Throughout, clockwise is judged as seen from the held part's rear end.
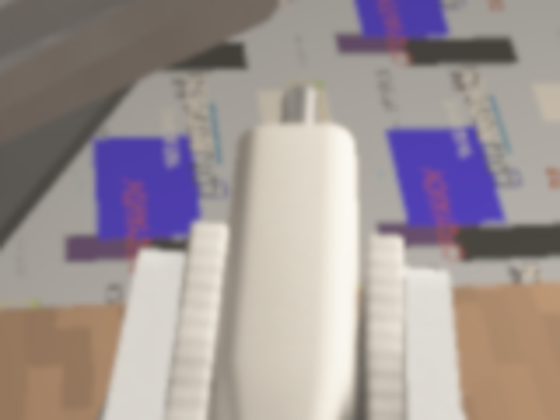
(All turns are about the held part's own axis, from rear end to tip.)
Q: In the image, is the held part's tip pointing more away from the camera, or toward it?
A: away
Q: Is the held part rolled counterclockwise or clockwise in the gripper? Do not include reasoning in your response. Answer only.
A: counterclockwise
